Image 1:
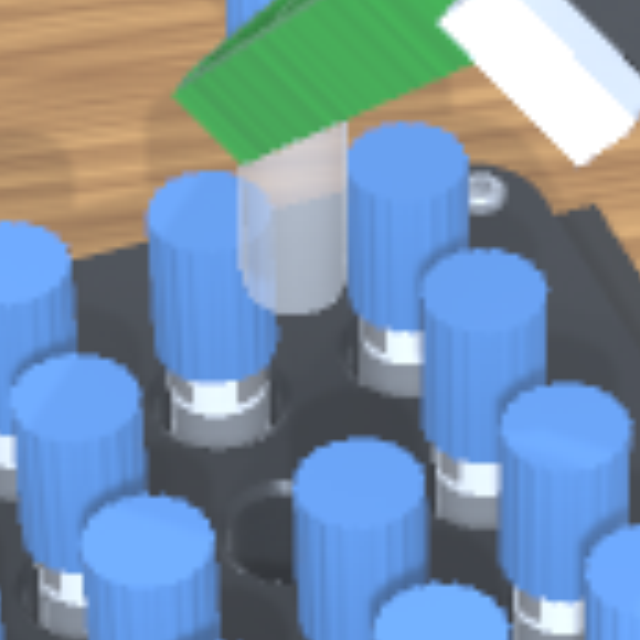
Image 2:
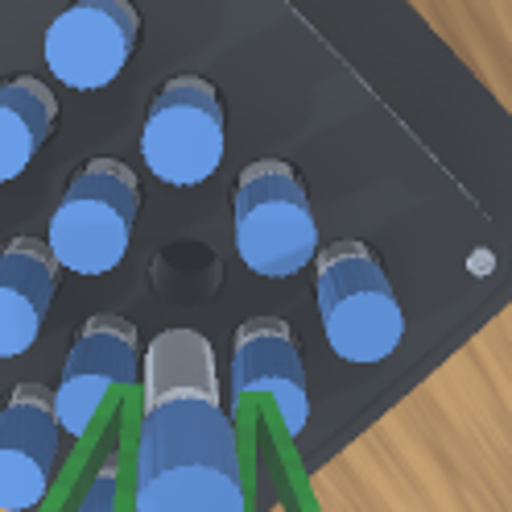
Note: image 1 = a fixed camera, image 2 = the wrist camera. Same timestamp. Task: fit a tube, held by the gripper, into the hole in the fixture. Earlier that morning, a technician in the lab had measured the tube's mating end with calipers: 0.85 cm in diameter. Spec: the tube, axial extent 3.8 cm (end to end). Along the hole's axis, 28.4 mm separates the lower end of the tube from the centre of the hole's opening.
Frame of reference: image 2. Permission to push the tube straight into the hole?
Not yet. Tilt the tube's tail end 4° left, pivoting on its tip. Shift the tube 0.13 cm to the near side. Then guide it straight in.
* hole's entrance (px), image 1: (289, 530)
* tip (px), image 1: (294, 285)
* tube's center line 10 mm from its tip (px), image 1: (294, 186)
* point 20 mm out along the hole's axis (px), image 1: (282, 357)
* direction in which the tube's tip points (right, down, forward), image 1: [-0.06, 0.74, 0.67]
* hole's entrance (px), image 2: (186, 274)
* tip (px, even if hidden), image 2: (179, 355)
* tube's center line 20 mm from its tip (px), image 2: (184, 426)
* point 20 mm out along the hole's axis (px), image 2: (182, 322)
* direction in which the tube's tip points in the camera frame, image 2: [0.00, -0.20, 0.98]
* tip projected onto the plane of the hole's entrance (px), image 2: (185, 282)
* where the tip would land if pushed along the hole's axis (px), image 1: (303, 535)
